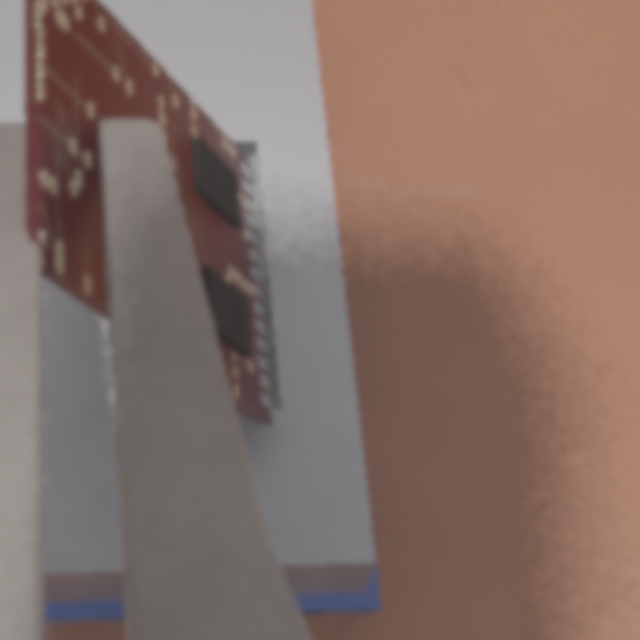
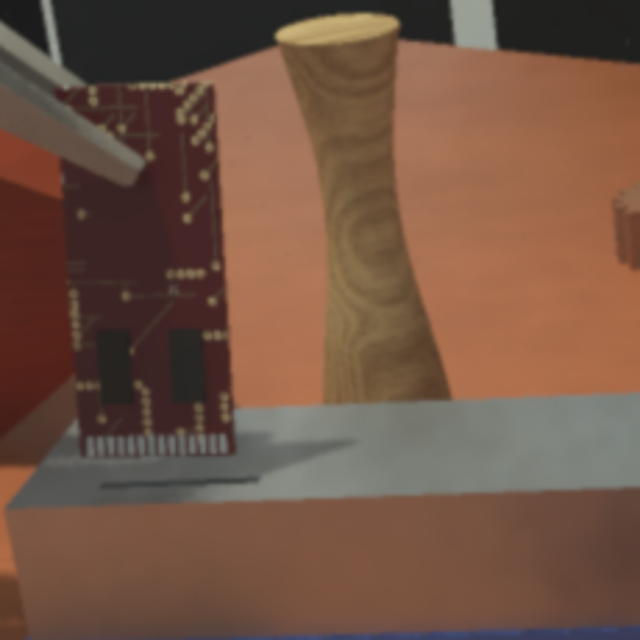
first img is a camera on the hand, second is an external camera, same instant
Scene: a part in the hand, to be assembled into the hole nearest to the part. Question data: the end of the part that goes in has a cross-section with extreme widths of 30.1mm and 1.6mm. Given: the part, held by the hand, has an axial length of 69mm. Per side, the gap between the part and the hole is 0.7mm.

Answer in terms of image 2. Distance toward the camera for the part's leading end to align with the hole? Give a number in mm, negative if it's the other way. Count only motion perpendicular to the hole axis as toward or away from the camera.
+1.5
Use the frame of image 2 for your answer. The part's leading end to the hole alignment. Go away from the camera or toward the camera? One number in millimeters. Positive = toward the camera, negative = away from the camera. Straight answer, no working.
+1.5
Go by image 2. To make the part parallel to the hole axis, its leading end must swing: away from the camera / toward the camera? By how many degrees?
away, 15 degrees
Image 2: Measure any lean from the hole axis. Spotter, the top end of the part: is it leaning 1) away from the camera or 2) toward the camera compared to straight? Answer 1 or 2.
1
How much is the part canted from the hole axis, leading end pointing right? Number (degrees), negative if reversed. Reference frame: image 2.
-6
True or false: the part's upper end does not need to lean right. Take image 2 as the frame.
true
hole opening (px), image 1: [256, 269]
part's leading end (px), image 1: [254, 287]
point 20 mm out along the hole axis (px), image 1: [254, 222]
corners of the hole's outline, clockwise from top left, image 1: [233, 141], [256, 140], [281, 408], [255, 409]
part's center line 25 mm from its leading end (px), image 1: [187, 227]
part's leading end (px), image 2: [158, 456]
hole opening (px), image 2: [179, 483]
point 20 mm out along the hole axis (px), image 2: [162, 383]
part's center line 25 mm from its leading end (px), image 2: [149, 323]
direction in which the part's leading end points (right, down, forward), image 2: [0.03, 0.98, 0.22]
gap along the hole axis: 5.4 mm
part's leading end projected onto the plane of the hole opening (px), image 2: [163, 482]
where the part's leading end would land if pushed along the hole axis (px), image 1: [255, 299]
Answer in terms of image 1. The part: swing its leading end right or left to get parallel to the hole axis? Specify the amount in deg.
left, 16 degrees
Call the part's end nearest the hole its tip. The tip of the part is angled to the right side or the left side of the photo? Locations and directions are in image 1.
It is angled to the right side.
